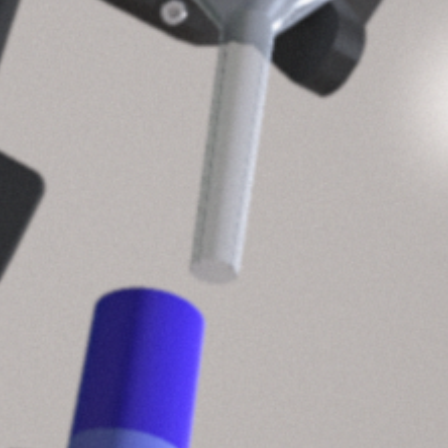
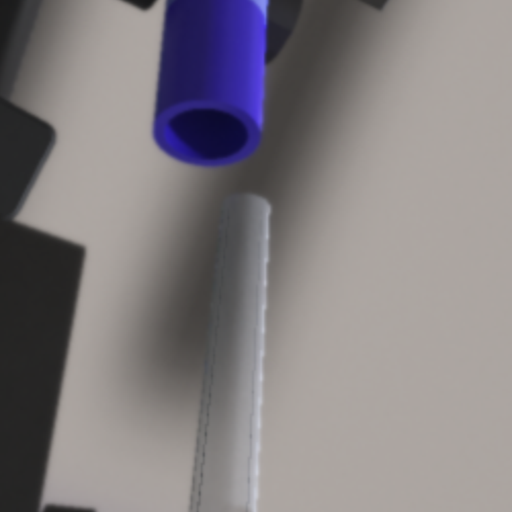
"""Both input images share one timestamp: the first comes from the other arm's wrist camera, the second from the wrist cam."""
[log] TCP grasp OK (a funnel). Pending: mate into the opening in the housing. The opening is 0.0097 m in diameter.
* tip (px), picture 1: (213, 272)
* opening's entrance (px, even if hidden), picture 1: (148, 318)
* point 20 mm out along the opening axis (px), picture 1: (170, 179)
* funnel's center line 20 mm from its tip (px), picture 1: (233, 132)
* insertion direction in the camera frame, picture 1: [-0.17, 0.80, -0.58]
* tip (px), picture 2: (245, 205)
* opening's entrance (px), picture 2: (206, 134)
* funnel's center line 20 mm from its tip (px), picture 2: (233, 365)
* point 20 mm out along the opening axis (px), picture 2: (195, 285)
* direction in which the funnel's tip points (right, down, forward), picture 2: [0.10, -0.88, 0.46]
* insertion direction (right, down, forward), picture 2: [0.09, -0.85, 0.51]
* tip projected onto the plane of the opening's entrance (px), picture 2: (247, 159)
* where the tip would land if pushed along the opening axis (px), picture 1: (207, 320)
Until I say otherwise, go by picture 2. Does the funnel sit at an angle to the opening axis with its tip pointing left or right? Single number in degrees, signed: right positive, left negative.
1
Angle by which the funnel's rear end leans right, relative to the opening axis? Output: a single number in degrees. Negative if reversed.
-1
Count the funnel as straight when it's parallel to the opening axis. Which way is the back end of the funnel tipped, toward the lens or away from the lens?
Away from the lens
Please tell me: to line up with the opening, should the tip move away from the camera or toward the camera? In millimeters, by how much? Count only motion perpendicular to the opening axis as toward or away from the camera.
4 mm toward
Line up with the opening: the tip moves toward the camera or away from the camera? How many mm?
4 mm toward
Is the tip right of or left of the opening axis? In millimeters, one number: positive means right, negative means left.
5
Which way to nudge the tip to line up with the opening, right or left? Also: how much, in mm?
5 mm left
